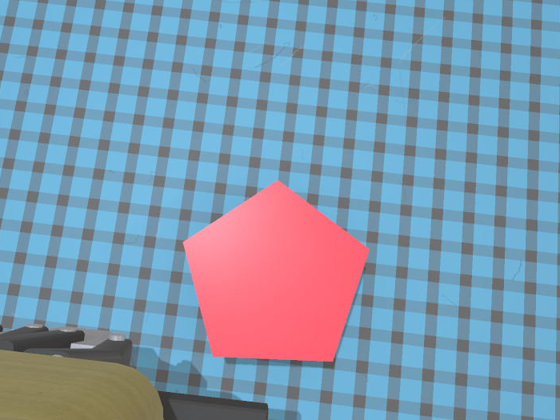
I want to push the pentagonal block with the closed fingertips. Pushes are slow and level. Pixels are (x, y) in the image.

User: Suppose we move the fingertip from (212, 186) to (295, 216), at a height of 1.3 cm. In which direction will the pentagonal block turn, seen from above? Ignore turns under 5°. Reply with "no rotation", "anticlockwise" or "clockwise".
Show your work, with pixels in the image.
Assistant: In the image, it goes mostly right.
The center of mass is at (273, 277).
The push's line passes above the center of mass.
Pushing right, above the center of mass, turns it clockwise.
Answer: clockwise
